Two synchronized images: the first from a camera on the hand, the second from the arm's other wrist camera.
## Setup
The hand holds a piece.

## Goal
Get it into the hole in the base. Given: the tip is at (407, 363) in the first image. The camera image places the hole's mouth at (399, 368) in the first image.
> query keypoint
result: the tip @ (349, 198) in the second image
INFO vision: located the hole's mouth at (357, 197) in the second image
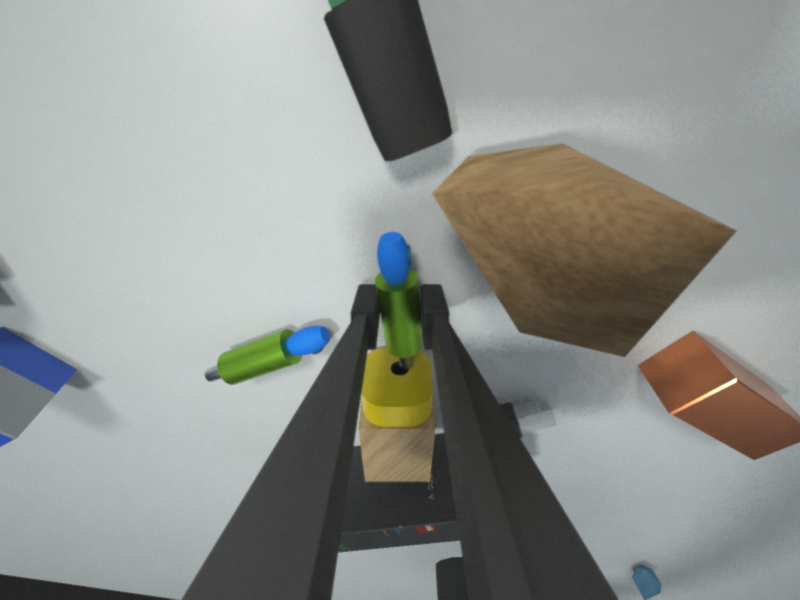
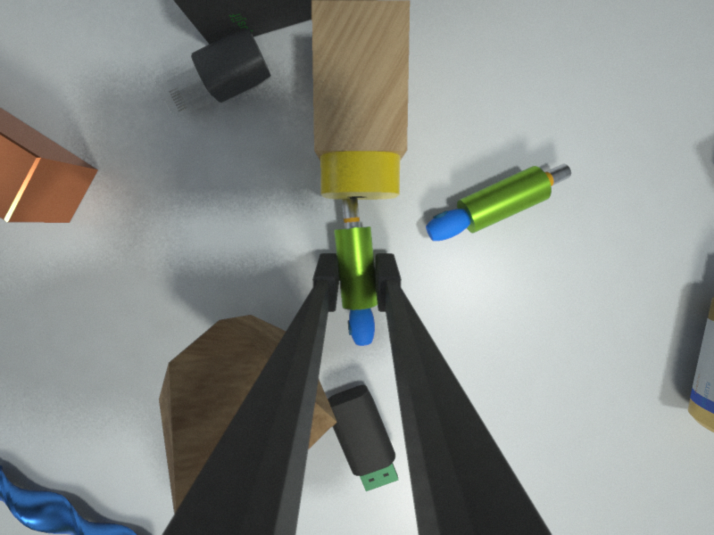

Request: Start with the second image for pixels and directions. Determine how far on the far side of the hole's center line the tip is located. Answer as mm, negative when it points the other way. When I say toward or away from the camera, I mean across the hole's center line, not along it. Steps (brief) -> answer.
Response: The second image: tip at (349, 198), hole at (357, 197)
The first image: tip at (407, 363), hole at (399, 368)
Let g be the gap along the axis, d the offset away from the second image's camera, and s the offset to the right in the second image
s ≈ -2.6 mm
In the second image it looks 0.6 mm out along the axis: 1.0 g + 0.09 d = 0.6
In the first image it looks 1.8 mm out along the axis: 0.65 g + 0.76 d + 0.01 s = 1.8
Solving: g = 0.4 mm, d = 2.0 mm
=> 2.0
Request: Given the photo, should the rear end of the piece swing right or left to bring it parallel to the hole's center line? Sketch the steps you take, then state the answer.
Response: Tip at (349, 198)
50 mm back along its center line: (363, 336)
If it were straight, that would be at (350, 336)
The difference has a component of 13.0 px right
At about 2.72 px/mm, that's 13.0 / 2.72 = 4.8 mm
Its rear end leans asin(4.8 / 50) = 6° that way, so its tip points left
=> Left
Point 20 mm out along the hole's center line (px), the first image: (399, 327)
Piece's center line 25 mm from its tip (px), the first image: (400, 311)
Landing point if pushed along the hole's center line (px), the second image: (349, 197)
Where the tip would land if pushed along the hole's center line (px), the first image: (407, 363)
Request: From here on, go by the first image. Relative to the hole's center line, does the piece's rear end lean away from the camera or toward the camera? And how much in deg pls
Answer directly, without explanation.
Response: 0 deg
